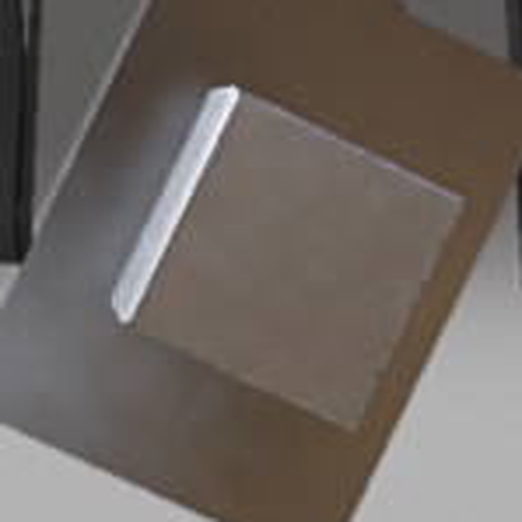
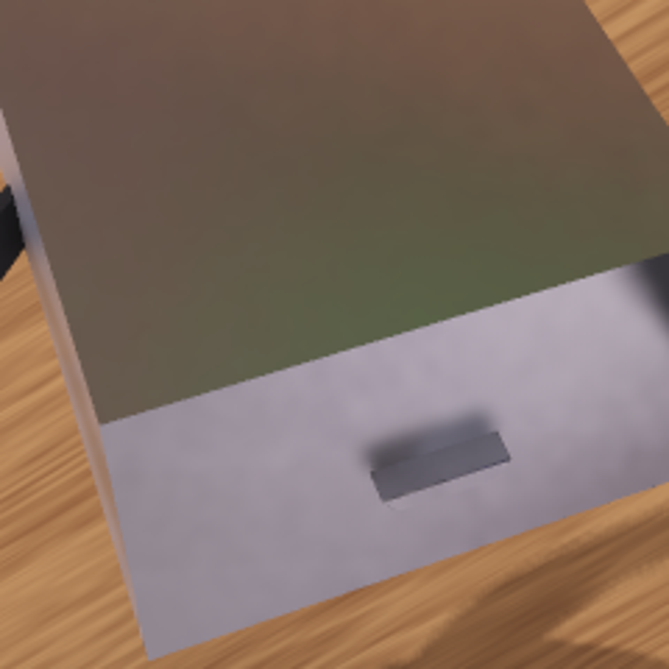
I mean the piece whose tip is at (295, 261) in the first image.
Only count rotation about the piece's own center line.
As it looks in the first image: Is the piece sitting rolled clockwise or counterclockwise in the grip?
clockwise
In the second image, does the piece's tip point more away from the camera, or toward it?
away
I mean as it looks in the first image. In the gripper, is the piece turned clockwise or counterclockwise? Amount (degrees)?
clockwise, 23°
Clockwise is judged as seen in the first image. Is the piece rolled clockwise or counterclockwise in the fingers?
clockwise
